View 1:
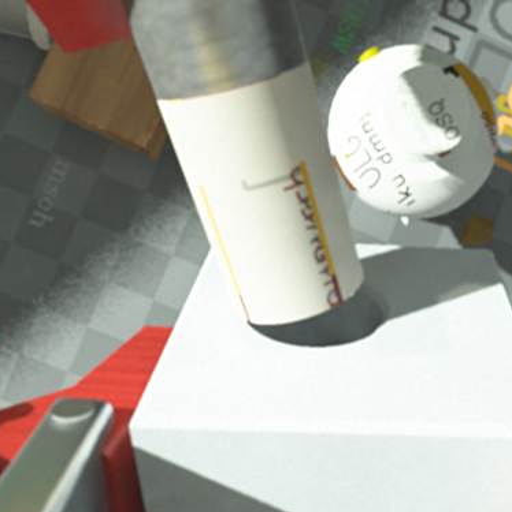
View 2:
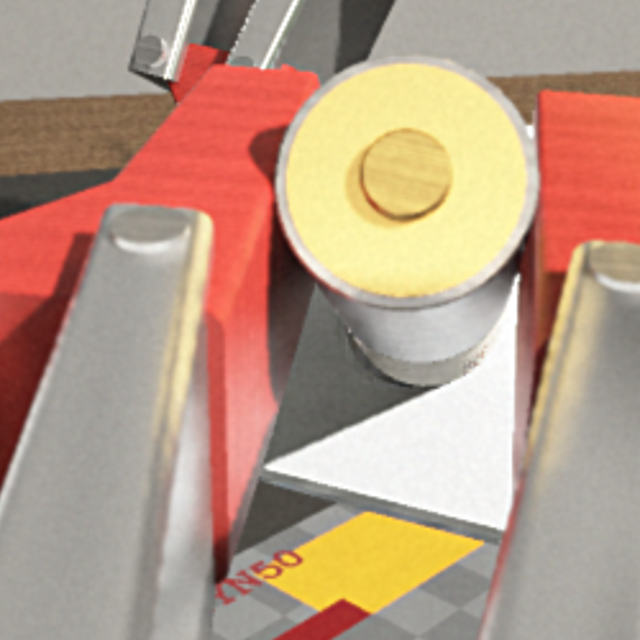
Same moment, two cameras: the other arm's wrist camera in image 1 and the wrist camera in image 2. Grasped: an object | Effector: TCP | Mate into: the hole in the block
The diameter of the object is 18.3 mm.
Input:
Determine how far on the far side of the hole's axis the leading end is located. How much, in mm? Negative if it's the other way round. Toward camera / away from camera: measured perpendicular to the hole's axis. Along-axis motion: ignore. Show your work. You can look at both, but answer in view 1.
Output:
View 1: leading end at (300, 292), hole at (317, 308)
View 2: leading end at (428, 307), hole at (415, 307)
Let g be the gap along the axis, d the offset away from view 1's camera, and s the offset to the right in view 1
s ≈ -2.3 mm
In view 1 it looks 2.2 mm out along the axis: 0.87 g + 0.5 d + 0.01 s = 2.2
In view 2 it looks -0.9 mm across the axis (down is positive): 0.86 d + 0.52 s = -0.9
Solving: g = 2.4 mm, d = 0.3 mm
=> +0.3
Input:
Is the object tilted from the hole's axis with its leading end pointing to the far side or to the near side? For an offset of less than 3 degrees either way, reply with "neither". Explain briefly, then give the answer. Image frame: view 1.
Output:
If it were straight, the object would be seen about 62° from end-on
It's seen about 66° from end-on
Its rear end leans 66 - 62 = 4° to the far side, so its leading end points to the near side
=> Near side
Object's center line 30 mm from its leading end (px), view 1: (230, 68)
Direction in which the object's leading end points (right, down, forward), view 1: [0.22, 0.85, 0.48]
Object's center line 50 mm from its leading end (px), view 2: (414, 221)
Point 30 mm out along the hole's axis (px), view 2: (332, 235)
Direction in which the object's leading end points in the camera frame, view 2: [-0.02, 0.30, 0.95]
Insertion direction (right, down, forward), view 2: [0.23, 0.39, 0.89]
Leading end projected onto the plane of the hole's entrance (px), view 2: (433, 312)
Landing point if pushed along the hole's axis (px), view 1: (300, 306)
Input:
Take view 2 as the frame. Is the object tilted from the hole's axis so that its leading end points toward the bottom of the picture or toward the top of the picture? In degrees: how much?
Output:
Up, 6 degrees
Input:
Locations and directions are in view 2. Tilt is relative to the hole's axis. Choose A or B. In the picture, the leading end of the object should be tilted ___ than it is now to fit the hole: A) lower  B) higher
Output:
A
